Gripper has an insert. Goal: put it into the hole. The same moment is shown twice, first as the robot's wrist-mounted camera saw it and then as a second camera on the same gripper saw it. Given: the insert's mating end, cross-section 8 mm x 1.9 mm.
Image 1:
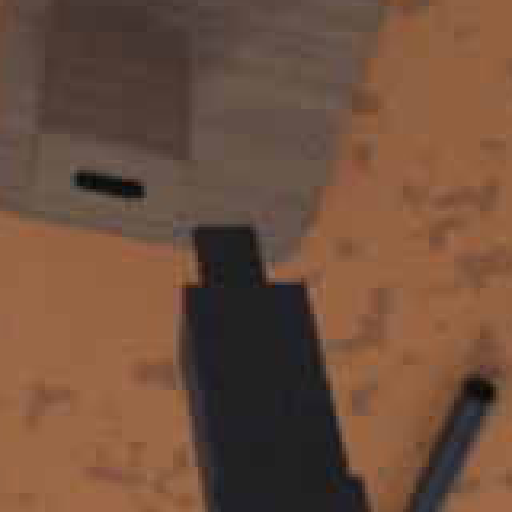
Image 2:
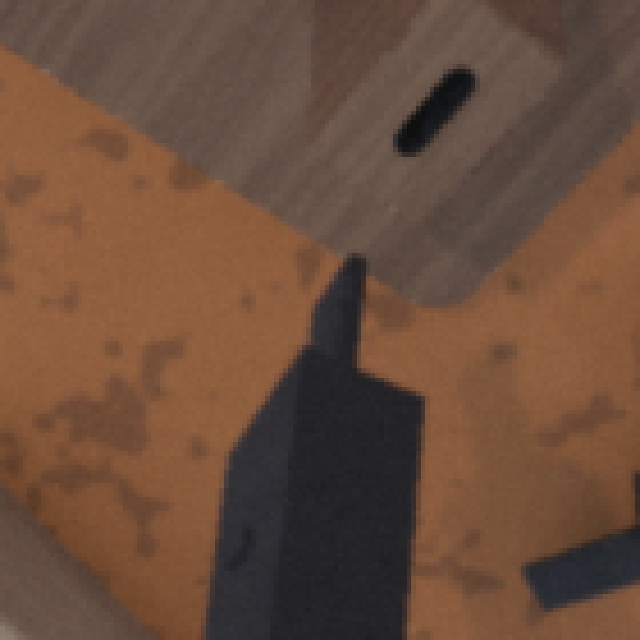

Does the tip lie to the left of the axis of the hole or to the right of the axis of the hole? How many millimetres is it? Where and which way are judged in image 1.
13.8 mm right
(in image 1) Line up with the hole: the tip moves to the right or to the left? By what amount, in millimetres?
13.8 mm left
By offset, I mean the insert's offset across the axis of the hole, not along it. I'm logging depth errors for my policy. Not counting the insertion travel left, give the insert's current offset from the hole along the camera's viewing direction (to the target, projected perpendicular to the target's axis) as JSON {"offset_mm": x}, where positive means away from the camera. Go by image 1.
{"offset_mm": 1.5}
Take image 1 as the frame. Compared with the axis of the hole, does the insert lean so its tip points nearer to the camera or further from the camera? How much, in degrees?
1 degree nearer
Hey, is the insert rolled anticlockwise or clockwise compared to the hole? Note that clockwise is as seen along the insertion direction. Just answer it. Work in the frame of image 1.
anticlockwise
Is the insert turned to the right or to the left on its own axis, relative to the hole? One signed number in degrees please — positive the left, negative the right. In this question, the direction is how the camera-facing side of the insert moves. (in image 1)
10
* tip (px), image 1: x=224, y=231
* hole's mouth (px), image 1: x=109, y=185
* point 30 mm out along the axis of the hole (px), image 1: x=103, y=358
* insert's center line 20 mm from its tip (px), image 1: x=247, y=348
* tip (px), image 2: x=339, y=286
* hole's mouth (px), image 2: x=434, y=112
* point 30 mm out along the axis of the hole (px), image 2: x=439, y=376
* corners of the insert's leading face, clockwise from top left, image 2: x=351, y=249, x=371, y=258, x=328, y=322, x=308, y=313
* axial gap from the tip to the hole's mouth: 5.6 mm
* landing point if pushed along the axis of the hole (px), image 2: x=340, y=241
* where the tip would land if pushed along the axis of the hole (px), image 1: x=223, y=201
